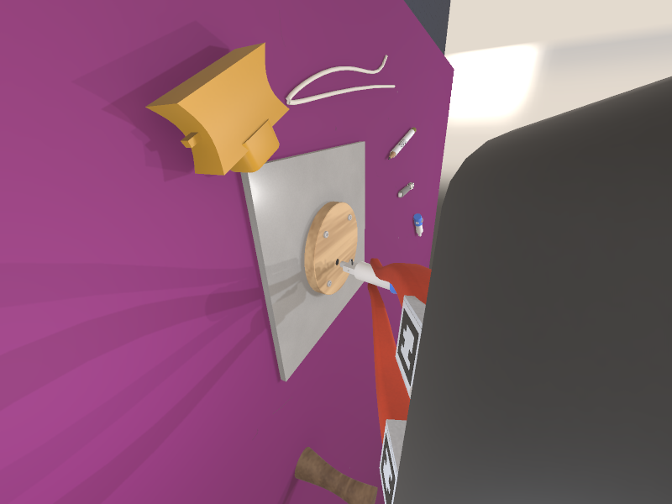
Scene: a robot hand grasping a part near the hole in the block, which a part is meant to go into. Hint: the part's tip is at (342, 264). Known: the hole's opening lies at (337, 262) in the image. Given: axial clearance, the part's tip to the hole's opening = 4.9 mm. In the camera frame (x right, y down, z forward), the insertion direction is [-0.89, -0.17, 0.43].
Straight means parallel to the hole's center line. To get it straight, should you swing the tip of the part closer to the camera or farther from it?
closer

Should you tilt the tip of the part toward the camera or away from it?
toward

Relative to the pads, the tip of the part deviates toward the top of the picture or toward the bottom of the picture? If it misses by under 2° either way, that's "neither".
neither

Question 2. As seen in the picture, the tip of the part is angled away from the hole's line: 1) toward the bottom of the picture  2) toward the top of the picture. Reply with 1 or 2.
2

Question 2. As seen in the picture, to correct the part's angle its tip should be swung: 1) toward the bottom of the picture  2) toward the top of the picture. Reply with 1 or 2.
1

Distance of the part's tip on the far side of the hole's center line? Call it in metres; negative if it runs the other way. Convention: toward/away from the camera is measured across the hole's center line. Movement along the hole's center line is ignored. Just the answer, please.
-0.0022
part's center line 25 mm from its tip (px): (369, 273)
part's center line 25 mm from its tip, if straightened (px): (375, 271)
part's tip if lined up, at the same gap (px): (343, 263)
